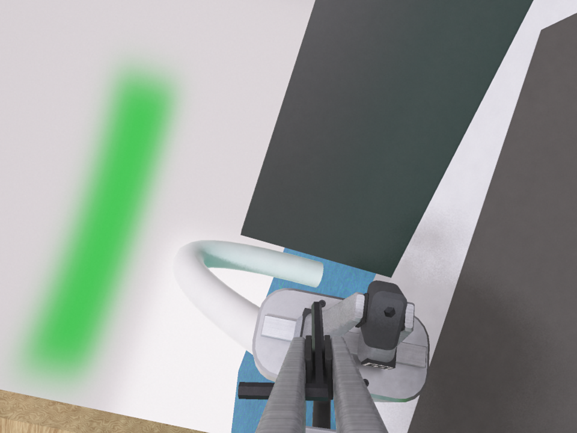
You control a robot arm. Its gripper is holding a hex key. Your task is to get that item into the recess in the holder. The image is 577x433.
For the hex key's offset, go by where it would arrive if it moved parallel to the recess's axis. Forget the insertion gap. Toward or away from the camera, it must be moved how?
Away from the camera

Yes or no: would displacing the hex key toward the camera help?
No

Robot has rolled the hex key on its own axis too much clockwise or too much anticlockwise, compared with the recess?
anticlockwise

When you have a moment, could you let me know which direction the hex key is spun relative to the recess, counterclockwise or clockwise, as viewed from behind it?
Counterclockwise

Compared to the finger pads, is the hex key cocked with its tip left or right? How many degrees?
0°
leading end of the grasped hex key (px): (316, 305)
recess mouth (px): (389, 312)
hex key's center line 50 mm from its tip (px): (319, 371)
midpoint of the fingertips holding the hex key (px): (318, 353)
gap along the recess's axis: 4.6 mm
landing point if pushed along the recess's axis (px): (316, 301)
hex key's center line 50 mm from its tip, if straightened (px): (319, 371)
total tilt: 0°
